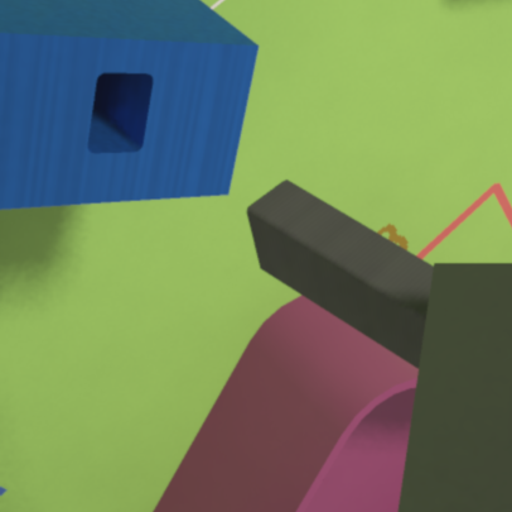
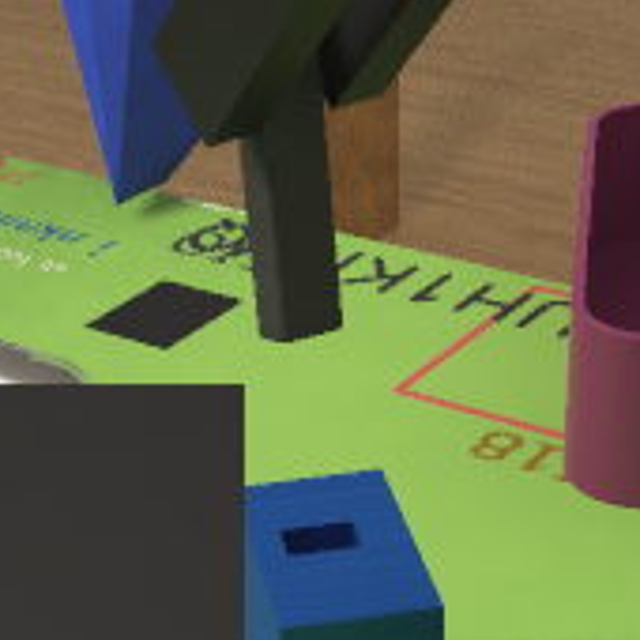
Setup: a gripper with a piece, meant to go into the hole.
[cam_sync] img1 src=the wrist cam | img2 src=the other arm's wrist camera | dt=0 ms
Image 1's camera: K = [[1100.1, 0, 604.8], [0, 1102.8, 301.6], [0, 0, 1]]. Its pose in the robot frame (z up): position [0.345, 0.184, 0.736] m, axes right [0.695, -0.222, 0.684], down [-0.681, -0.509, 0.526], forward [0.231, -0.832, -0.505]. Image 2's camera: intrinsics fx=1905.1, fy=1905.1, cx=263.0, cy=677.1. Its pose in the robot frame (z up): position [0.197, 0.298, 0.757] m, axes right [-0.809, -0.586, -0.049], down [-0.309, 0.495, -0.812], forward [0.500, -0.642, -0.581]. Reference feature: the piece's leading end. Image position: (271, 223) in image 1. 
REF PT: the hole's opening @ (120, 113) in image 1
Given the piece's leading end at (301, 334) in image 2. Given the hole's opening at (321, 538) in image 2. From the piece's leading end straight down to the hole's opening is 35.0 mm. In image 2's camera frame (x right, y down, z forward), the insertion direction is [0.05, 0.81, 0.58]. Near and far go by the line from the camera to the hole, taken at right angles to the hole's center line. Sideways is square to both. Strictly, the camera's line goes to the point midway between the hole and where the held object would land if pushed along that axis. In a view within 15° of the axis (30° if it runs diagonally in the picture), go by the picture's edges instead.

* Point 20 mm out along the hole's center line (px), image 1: (189, 179)
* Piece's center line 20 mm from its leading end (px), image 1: (388, 295)
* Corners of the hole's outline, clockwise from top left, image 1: (97, 72), (154, 73), (142, 152), (86, 153)
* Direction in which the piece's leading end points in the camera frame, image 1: [-0.82, -0.47, 0.32]
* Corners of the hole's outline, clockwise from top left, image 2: (279, 530), (353, 520), (364, 546), (288, 556)
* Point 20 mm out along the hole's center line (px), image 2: (317, 429)
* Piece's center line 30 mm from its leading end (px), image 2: (281, 133)
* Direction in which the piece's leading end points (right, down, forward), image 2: [0.10, 0.92, 0.38]
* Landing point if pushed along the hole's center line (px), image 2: (309, 529)
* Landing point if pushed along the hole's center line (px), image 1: (143, 105)

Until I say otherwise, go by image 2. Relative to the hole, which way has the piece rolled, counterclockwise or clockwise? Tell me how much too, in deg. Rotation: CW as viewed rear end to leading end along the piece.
Counterclockwise, 26 deg

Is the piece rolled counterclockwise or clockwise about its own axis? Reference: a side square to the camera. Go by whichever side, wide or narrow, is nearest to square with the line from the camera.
Counterclockwise

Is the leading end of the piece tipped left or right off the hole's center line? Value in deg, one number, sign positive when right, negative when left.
3

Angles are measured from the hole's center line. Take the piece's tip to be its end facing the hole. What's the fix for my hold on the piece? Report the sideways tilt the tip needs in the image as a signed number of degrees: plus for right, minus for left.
-3°

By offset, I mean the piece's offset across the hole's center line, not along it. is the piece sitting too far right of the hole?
no

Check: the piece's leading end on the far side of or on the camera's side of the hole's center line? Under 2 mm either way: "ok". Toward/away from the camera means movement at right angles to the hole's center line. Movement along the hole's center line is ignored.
Far side

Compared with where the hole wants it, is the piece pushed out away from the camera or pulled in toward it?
Pushed out

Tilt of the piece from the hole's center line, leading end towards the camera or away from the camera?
Towards

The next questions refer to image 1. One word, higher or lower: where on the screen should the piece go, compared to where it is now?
lower

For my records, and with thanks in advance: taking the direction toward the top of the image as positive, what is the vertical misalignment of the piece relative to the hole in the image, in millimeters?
+3 mm

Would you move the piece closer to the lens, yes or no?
Yes

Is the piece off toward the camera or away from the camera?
away from the camera
